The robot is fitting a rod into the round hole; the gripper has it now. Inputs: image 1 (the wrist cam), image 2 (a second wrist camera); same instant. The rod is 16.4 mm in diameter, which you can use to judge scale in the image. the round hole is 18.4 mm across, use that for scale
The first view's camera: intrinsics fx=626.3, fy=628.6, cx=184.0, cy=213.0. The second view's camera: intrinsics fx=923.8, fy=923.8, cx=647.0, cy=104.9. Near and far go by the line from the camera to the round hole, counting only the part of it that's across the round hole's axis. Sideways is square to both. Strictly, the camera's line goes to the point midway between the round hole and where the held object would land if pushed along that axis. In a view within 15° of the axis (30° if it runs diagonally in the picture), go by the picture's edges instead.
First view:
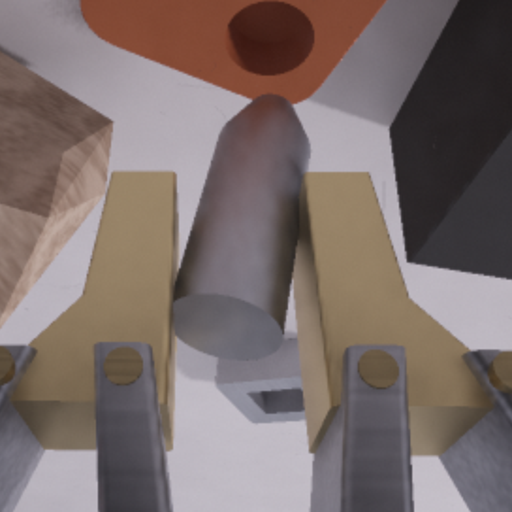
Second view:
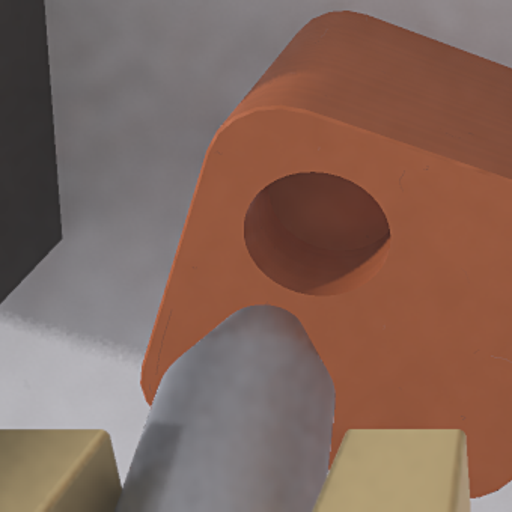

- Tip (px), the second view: [262, 337]
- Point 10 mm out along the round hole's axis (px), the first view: [267, 71]
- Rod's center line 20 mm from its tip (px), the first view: [254, 189]
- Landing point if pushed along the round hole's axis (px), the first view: [273, 40]

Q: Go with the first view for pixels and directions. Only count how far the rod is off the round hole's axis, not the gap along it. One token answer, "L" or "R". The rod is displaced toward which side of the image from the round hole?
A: R
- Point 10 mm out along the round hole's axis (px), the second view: [298, 278]

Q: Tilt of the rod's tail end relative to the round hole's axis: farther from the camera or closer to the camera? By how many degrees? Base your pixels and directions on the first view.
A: 3.5° closer

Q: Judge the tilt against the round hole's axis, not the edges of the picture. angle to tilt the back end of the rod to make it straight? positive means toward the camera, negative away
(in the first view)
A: -3.5°
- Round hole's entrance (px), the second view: [317, 235]
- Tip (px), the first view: [271, 112]
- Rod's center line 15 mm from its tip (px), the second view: [239, 440]

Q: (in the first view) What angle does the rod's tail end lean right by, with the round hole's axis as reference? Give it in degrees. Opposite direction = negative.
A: -6.9

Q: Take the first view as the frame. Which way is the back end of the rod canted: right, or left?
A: It's canted left.
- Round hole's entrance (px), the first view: [269, 40]
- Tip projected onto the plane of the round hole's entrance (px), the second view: [310, 235]
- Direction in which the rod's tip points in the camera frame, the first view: [0.23, -0.73, 0.64]
